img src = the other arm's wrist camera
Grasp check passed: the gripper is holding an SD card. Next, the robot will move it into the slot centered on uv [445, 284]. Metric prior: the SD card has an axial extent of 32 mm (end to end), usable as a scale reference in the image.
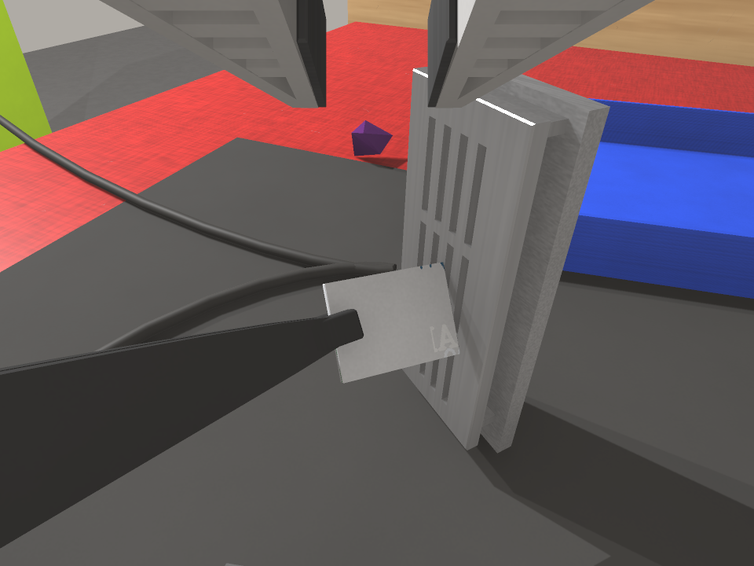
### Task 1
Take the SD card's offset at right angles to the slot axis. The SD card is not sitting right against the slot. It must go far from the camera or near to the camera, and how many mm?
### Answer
Far from the camera, by 0.8 mm.
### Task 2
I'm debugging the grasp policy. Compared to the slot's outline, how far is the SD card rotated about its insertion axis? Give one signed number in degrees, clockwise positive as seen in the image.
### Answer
-38.0°
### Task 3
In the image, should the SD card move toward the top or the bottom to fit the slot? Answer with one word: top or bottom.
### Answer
top
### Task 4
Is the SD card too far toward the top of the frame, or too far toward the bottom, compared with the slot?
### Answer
Too far toward the bottom
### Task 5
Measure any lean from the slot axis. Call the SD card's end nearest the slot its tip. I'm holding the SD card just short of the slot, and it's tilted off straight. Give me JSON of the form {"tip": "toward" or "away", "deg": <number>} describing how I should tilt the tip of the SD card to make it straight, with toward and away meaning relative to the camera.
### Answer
{"tip": "away", "deg": 3.2}
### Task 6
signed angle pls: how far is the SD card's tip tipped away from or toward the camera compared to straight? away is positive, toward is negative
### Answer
-3.2°
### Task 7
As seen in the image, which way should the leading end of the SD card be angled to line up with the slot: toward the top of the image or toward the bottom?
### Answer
top
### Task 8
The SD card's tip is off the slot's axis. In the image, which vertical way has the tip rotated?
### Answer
Down
